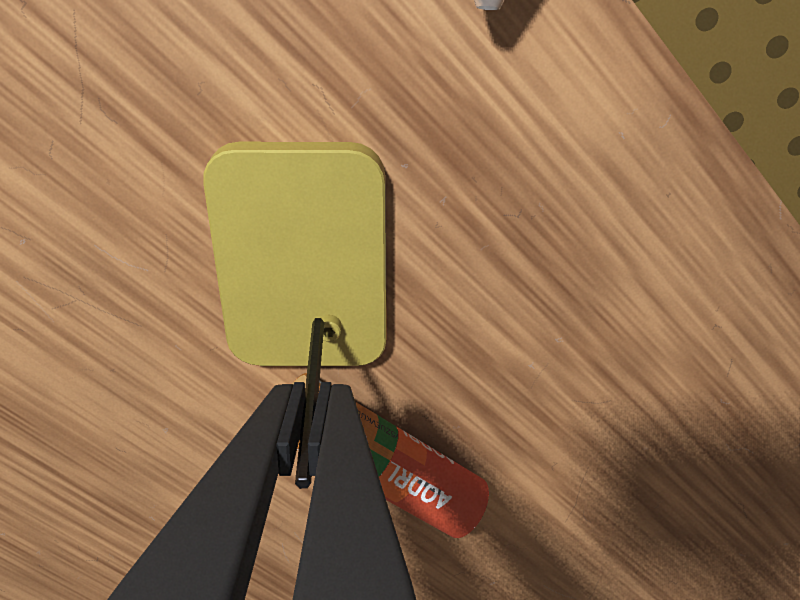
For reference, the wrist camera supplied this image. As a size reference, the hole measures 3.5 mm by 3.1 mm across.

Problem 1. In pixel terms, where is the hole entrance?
(328, 332)
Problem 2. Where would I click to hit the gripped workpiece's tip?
(318, 322)
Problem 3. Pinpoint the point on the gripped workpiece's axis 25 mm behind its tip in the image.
(313, 378)
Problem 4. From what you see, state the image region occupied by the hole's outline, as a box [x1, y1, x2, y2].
[322, 327, 334, 337]
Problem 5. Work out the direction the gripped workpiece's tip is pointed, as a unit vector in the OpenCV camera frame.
[-0.05, -0.51, 0.86]
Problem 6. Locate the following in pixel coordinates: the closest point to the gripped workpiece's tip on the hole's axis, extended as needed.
(327, 340)
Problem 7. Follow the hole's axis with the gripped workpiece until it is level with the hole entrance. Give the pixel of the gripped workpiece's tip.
(319, 314)
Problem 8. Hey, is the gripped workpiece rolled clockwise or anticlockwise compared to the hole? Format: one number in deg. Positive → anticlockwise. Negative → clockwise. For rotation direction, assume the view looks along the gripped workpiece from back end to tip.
0
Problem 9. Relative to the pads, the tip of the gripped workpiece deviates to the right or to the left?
left
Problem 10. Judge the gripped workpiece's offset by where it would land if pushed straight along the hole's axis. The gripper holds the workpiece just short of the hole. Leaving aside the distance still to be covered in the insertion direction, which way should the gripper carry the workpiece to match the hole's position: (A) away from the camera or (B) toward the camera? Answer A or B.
A
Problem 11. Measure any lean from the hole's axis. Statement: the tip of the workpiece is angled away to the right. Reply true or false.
false
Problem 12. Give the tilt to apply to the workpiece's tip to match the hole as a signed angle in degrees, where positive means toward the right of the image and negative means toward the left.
+3°
